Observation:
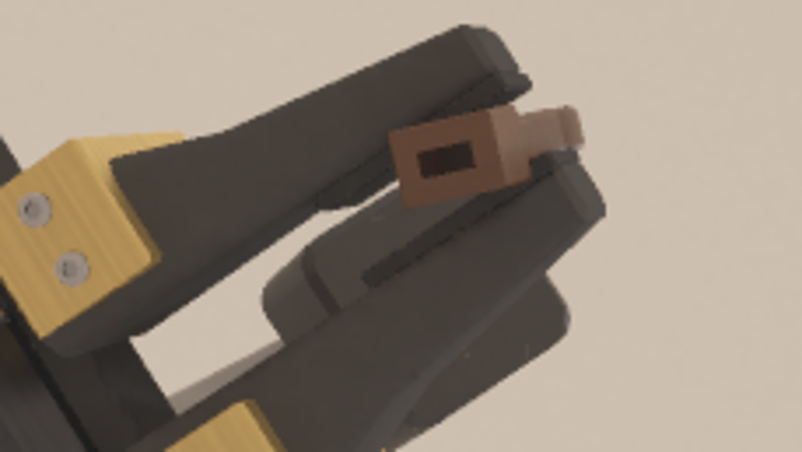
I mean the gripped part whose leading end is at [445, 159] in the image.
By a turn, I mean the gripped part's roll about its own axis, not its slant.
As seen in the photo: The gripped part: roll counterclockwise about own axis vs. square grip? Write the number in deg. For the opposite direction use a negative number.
-21
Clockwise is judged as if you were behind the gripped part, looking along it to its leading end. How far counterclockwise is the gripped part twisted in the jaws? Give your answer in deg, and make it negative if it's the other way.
21
